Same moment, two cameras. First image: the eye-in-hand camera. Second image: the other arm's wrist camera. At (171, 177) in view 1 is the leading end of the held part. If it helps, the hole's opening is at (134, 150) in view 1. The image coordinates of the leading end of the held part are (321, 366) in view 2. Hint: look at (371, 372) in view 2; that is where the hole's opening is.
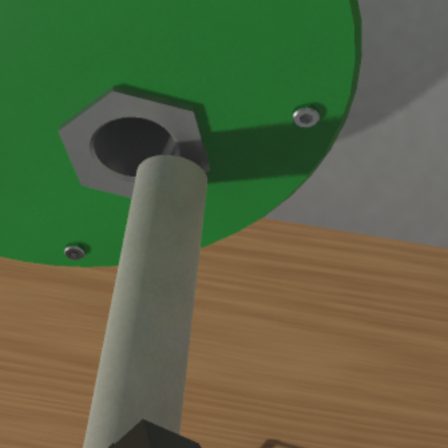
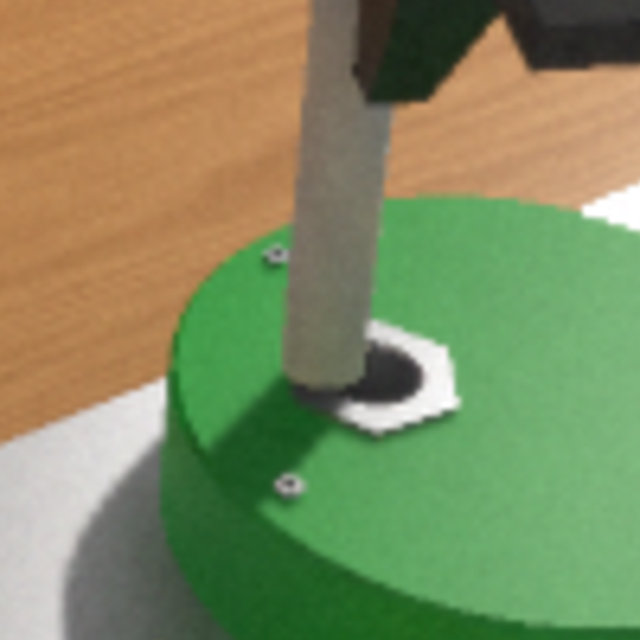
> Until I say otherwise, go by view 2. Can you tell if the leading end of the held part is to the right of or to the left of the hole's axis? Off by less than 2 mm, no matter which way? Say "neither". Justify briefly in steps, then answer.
Leading end at (321, 366), hole at (371, 372)
Gap along the axis ≈ 2.1 mm
Pushed straight in, it lands at (320, 376)
Its miss has a component of 49.5 px to the left
Scale that way ≈ 6.29 px/mm
Offset = 49.5 / 6.29 = 7.9 mm
Answer: Left
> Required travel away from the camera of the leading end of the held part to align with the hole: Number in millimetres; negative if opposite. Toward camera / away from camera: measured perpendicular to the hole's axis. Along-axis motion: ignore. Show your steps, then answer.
View 2: leading end at (321, 366), hole at (371, 372)
View 1: leading end at (171, 177), hole at (134, 150)
Let g be the gap along the axis, d the offset away from view 2's camera, and s the offset to the right in view 2
s ≈ -7.9 mm
In view 2 it looks -0.5 mm out along the axis: 0.79 g + 0.61 d + 0.01 s = -0.5
In view 1 it looks 7.6 mm across the axis (right is positive): -0.77 d - 0.64 s = 7.6
Solving: g = 2.0 mm, d = -3.3 mm
Answer: +3.3
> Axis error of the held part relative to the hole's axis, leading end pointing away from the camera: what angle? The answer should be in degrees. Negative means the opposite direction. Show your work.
Leading end at (321, 366)
50 mm back along its center line: (351, 70)
If it were straight, that would be at (363, 93)
The difference has a component of 25.0 px further from the camera
At about 3.4 px/mm, that's 25.0 / 3.4 = 7.4 mm
Its rear end leans asin(7.4 / 50) = 9° that way, so its leading end points nearer to the camera
Answer: -9
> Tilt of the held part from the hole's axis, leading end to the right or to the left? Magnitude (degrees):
3° right
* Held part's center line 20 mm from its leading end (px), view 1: (157, 270)
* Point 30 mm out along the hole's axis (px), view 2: (398, 217)
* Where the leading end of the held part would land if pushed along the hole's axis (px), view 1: (172, 169)
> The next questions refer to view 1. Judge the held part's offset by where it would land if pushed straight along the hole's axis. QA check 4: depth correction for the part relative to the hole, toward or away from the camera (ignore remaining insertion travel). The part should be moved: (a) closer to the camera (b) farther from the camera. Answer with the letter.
a
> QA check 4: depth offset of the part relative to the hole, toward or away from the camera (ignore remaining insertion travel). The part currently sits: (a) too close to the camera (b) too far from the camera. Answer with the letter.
b
